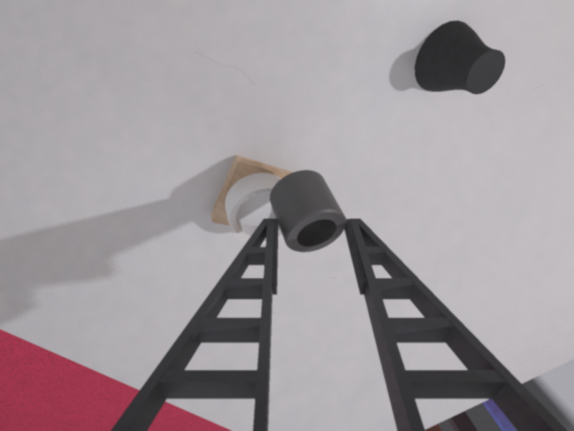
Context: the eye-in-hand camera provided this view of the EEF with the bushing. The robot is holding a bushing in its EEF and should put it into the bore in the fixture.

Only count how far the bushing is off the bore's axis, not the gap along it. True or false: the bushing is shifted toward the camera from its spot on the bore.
True

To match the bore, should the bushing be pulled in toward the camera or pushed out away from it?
Pushed out

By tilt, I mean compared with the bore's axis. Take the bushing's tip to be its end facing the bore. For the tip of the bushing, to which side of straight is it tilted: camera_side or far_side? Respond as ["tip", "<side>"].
["tip", "camera_side"]

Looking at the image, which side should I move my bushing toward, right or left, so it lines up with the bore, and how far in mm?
Left, 18.2 mm

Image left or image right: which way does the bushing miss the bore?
Image right
